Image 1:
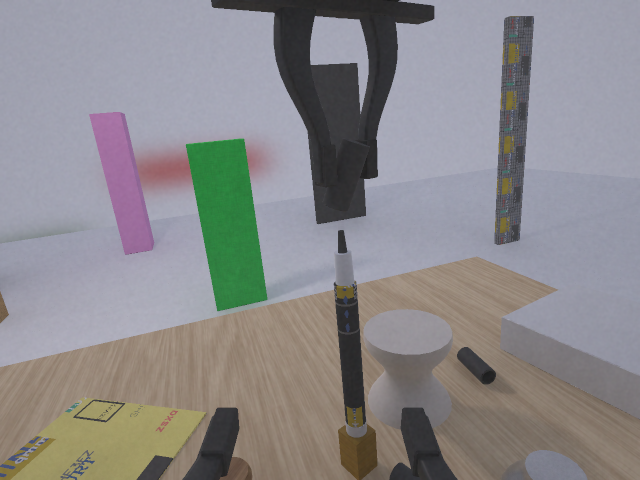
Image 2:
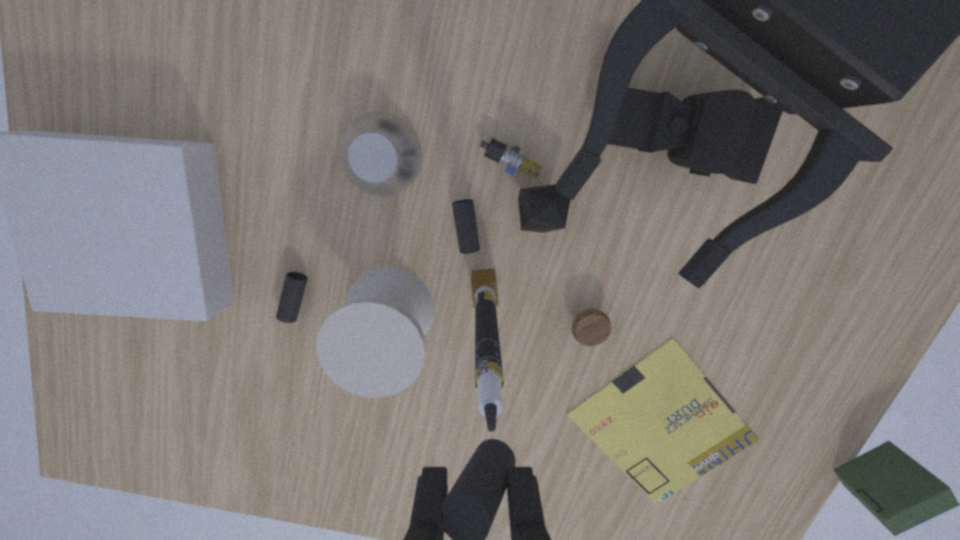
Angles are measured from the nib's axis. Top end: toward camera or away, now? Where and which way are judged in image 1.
toward

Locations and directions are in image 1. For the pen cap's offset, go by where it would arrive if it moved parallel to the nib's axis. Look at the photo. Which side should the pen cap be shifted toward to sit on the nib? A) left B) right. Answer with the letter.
B

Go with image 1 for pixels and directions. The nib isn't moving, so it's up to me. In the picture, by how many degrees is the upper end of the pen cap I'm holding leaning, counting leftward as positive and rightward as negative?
-22°

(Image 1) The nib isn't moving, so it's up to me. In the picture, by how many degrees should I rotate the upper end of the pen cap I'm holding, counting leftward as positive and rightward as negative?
22°

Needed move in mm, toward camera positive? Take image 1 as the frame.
1 mm
